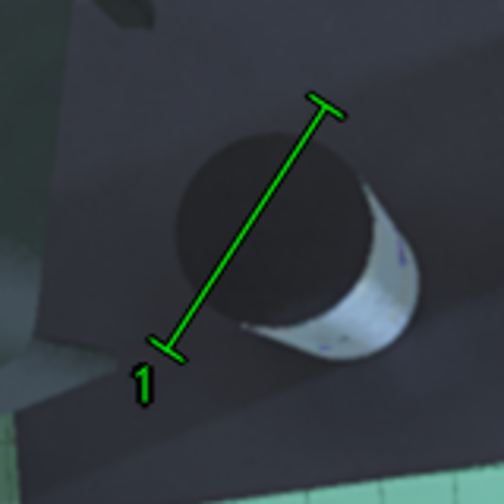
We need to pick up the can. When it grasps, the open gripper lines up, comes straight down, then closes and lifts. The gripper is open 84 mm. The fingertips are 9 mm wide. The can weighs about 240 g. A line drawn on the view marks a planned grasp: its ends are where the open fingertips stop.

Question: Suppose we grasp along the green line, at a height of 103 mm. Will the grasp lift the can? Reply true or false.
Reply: true
